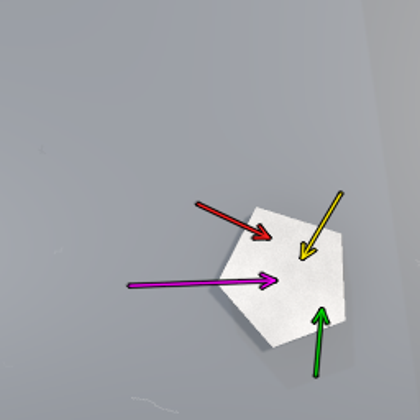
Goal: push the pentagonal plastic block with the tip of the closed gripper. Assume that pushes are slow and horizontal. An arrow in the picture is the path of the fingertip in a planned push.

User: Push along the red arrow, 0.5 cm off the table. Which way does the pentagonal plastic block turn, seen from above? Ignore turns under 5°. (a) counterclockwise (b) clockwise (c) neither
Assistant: b
